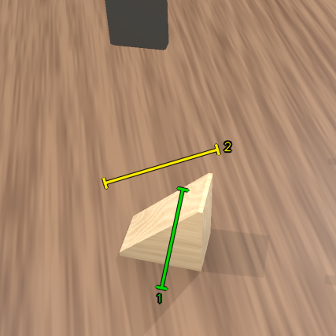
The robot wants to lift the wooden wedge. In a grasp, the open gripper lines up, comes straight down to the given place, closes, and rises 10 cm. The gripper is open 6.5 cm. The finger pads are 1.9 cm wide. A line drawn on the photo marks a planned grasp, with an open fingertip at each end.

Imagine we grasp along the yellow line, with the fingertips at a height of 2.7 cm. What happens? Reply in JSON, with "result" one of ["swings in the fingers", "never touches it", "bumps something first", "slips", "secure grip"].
{"result": "never touches it"}
